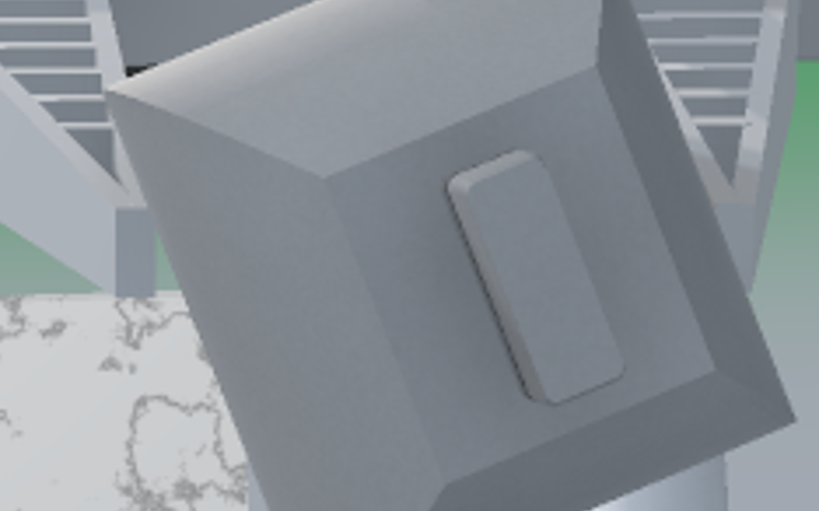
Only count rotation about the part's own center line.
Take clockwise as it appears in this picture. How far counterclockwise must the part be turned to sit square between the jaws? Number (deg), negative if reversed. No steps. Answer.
-22
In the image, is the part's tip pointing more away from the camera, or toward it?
Toward
